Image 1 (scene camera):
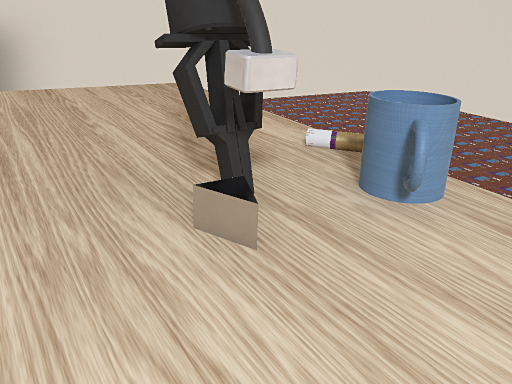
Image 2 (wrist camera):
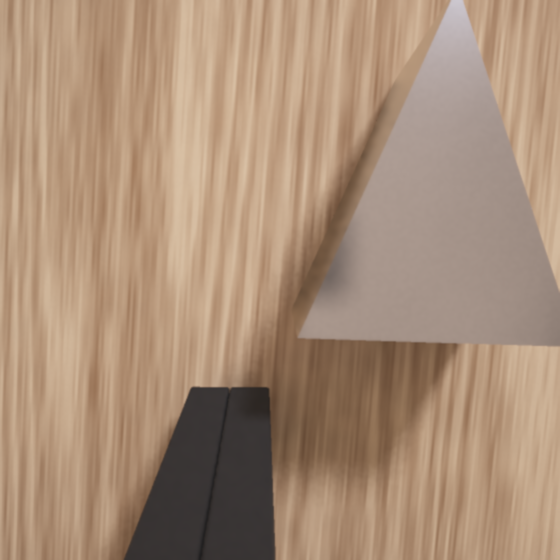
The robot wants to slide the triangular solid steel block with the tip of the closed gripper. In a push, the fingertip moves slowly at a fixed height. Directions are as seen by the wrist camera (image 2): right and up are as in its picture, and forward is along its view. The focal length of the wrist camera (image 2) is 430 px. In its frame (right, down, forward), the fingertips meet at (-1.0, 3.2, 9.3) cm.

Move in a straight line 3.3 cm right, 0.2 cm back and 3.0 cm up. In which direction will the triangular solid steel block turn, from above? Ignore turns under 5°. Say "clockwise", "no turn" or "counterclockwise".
no turn

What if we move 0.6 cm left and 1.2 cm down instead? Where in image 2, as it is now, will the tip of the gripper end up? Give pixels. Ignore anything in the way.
(201, 480)

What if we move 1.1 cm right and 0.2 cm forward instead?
(284, 423)
